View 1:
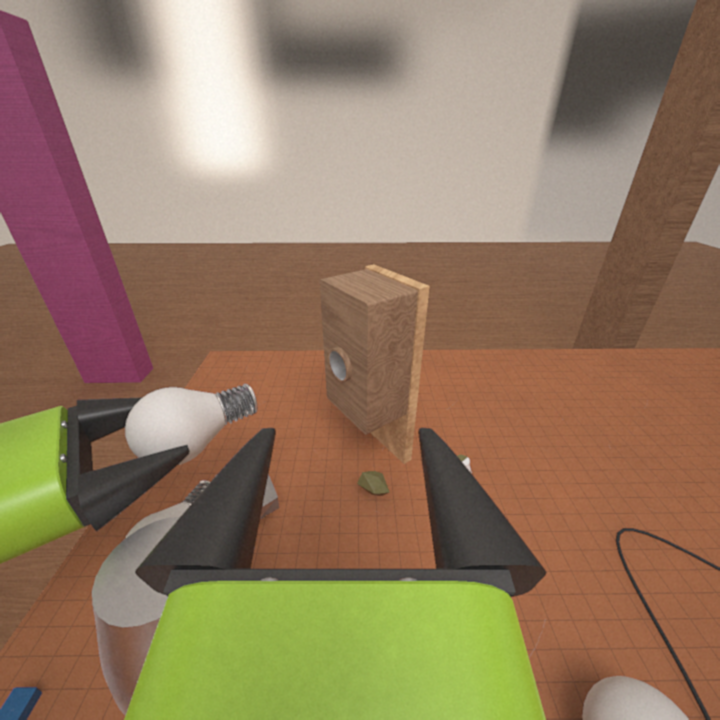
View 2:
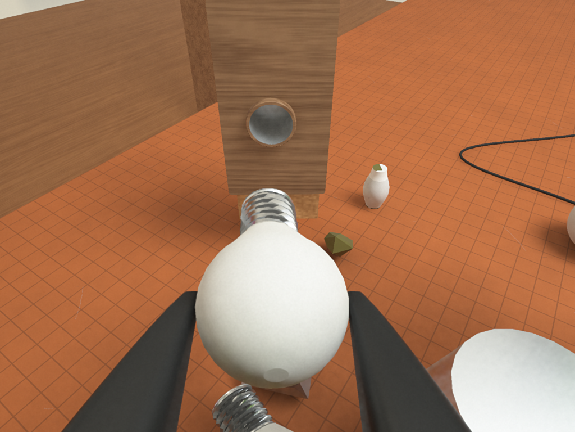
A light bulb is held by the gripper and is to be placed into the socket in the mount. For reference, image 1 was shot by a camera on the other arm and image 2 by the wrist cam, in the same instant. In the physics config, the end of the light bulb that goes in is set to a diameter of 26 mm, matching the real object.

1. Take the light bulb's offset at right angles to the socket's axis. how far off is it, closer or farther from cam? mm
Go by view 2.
farther, 1.2 mm
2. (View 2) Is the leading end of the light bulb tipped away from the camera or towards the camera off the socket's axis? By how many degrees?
3.7° away
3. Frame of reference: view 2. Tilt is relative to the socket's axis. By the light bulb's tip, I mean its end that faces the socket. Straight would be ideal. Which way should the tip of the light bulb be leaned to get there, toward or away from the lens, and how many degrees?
Toward the lens, 3.7°
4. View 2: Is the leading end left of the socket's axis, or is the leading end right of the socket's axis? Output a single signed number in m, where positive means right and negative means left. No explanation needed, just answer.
0.0000
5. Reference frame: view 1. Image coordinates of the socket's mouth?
(337, 365)
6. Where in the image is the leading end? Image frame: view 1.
(251, 398)
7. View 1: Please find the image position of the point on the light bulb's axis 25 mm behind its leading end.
(219, 409)
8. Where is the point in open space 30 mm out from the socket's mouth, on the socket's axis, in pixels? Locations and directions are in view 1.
(308, 376)
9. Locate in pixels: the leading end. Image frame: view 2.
(268, 209)
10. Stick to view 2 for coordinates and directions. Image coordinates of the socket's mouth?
(271, 125)
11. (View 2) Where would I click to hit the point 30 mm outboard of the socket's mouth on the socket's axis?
(270, 150)
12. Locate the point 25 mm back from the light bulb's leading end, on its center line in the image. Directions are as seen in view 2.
(269, 244)
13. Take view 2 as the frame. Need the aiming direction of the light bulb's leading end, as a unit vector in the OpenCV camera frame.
[-0.07, -0.61, 0.79]
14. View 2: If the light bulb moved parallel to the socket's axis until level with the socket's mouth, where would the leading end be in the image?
(271, 126)
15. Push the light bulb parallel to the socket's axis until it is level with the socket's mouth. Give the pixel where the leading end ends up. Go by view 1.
(337, 366)
